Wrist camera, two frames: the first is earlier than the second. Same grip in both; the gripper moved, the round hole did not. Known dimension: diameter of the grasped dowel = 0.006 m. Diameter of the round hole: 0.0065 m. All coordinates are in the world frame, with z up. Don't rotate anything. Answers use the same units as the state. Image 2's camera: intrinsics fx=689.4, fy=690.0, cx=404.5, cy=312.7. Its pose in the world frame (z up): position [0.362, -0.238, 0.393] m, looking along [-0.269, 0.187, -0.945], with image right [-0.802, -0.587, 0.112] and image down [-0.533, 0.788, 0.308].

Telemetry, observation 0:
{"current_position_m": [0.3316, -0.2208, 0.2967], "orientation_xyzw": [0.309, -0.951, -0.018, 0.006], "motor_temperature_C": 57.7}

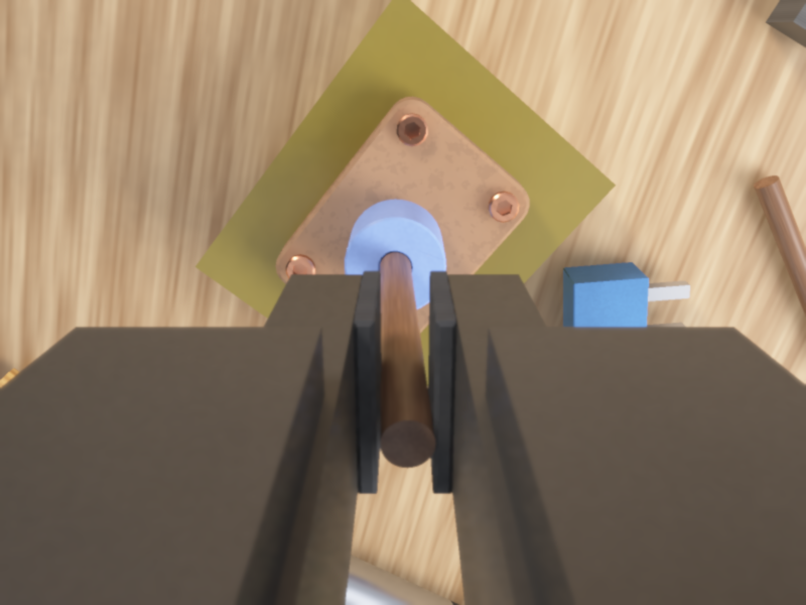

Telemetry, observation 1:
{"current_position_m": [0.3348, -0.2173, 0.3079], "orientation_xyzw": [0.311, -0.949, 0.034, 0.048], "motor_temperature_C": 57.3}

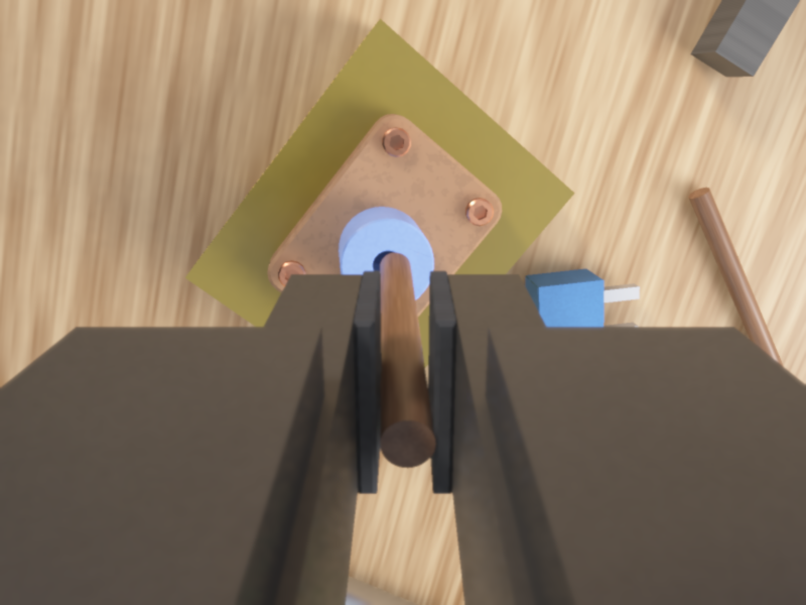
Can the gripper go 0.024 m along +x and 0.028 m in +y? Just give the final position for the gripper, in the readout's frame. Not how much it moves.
[0.3588, -0.1893, 0.3079]
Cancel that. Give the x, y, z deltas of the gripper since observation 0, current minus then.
[0.0032, 0.0035, 0.0112]
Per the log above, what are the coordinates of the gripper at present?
[0.3348, -0.2173, 0.3079]
